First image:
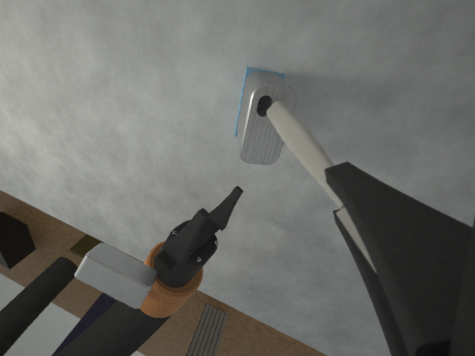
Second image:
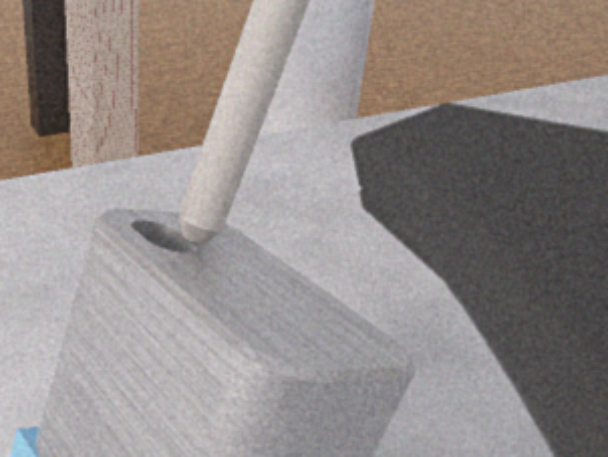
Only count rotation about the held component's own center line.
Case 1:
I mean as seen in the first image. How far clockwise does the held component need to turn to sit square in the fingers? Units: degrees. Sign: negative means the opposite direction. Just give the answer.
27

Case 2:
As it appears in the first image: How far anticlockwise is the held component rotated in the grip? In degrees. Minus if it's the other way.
27
